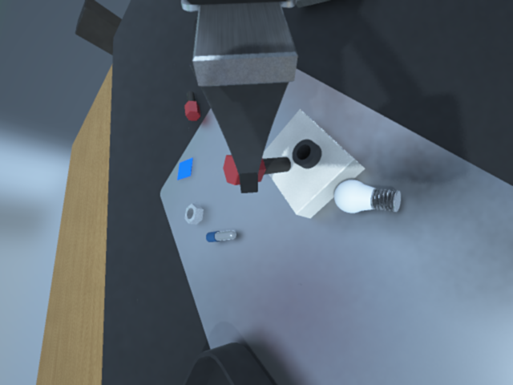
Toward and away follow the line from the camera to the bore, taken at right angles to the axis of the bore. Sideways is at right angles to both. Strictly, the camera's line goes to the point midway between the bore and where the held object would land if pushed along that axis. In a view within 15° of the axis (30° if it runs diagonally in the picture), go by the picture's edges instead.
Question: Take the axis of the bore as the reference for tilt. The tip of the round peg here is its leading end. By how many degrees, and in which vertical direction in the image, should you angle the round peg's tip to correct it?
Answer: 25° down
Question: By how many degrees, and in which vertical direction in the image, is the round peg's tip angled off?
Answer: 25° up
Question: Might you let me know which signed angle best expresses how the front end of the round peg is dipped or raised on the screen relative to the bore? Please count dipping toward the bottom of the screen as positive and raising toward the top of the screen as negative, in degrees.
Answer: -25°
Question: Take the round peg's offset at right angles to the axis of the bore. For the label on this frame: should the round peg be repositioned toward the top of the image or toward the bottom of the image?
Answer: Top
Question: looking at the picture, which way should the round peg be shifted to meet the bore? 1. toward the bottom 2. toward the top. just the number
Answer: 2
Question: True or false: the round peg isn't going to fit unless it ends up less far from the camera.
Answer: True
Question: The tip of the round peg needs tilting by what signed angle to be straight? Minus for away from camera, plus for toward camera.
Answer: -2°
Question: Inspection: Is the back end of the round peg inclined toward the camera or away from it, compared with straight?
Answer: The back end is inclined 2° away from the camera.
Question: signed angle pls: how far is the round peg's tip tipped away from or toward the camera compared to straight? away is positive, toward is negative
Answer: -2°
